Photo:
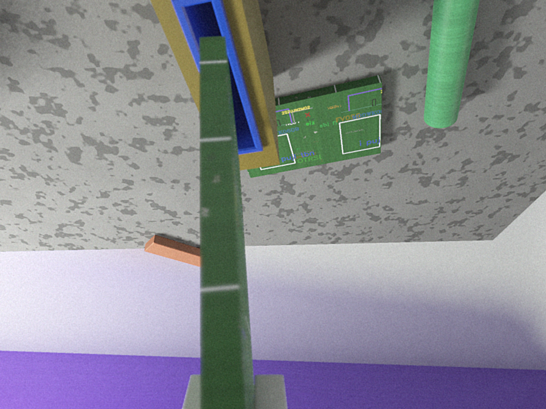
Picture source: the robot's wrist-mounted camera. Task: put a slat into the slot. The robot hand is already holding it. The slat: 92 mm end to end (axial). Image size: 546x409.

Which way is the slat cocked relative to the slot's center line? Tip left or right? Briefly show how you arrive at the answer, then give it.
Tip at (223, 114)
50 mm back along its center line: (230, 256)
If it were straight, that would be at (217, 247)
The difference has a component of 13.3 px right
At about 3.88 px/mm, that's 13.3 / 3.88 = 3.4 mm
Its tail end leans asin(3.4 / 50) = 4° that way, so its tip points left
Answer: left
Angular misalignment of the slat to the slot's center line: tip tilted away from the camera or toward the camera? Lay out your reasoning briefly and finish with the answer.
If it were straight, the slat would be seen about 41° from end-on
It's seen about 47° from end-on
Its tail end leans 47 - 41 = 6° away from the camera, so its tip points toward the camera
Answer: toward
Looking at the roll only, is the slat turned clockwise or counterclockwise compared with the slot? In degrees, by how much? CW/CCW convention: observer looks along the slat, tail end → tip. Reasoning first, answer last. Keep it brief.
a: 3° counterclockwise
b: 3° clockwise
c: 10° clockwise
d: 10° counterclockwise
Across its tip, its midline runs from (213, 115) to (234, 114)
Matched to the slot, that would run from (214, 116) to (233, 112)
So it's rolled about 10° clockwise
Answer: c
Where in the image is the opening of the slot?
(226, 91)
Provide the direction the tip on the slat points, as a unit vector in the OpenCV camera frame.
[-0.10, -0.88, 0.47]
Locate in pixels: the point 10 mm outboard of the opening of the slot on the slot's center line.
(225, 109)
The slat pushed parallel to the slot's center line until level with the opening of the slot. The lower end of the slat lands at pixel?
(225, 90)
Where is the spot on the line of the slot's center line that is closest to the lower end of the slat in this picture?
(225, 115)
